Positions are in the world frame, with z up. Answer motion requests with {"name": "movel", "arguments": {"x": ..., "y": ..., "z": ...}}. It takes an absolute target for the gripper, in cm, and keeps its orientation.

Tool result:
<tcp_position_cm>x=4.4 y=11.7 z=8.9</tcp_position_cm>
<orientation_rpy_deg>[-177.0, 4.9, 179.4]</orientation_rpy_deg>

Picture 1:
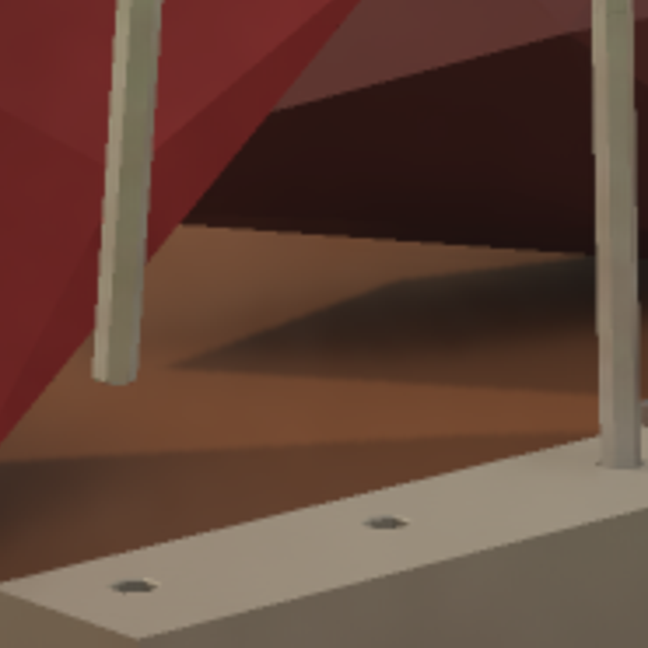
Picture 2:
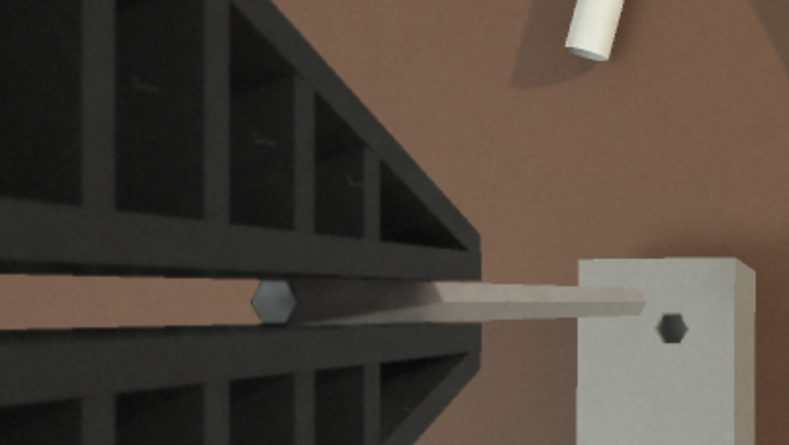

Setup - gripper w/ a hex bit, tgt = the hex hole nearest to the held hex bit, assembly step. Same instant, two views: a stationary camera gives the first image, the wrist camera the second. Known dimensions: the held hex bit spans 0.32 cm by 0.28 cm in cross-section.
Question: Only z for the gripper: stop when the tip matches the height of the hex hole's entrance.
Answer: {"name": "movel", "arguments": {"x": 4.4, "y": 11.7, "z": 7.3}}

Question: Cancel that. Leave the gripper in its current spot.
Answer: {"name": "movel", "arguments": {"x": 4.4, "y": 11.7, "z": 8.9}}
